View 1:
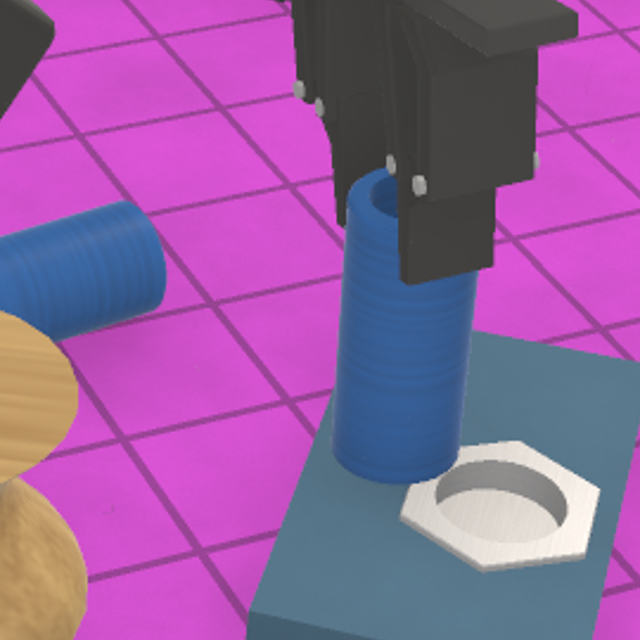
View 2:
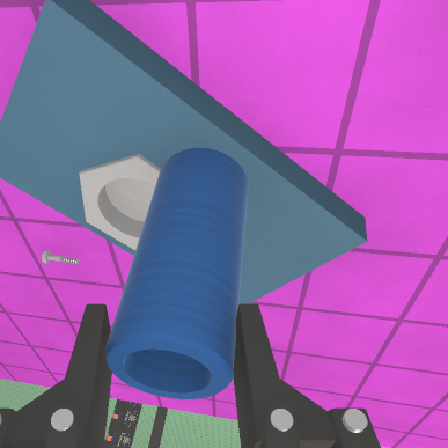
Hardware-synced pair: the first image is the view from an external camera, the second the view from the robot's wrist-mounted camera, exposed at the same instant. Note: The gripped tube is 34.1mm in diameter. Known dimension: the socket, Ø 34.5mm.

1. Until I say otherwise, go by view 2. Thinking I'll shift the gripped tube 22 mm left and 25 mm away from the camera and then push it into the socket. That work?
Not yet. Tilt the gripped tube's rear end 3 degrees away from the camera, pivoting on its tip. Then make that move, and slide it straight in.
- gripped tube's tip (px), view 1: (394, 446)
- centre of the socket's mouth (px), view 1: (501, 500)
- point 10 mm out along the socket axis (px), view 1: (507, 471)
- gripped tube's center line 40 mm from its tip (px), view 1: (405, 321)
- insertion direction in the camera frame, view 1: [-0.01, 0.74, 0.67]
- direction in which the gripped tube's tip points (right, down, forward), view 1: [0.04, 0.76, 0.64]
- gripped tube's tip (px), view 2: (202, 187)
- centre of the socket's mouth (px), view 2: (137, 210)
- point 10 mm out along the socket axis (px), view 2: (130, 227)
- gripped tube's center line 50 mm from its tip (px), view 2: (182, 291)
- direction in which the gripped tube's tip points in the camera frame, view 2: [0.17, -0.75, 0.64]
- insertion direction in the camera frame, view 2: [0.21, -0.77, 0.60]
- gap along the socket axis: 1 mm
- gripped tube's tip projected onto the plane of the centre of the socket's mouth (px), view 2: (203, 185)
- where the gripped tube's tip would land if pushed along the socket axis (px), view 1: (394, 450)
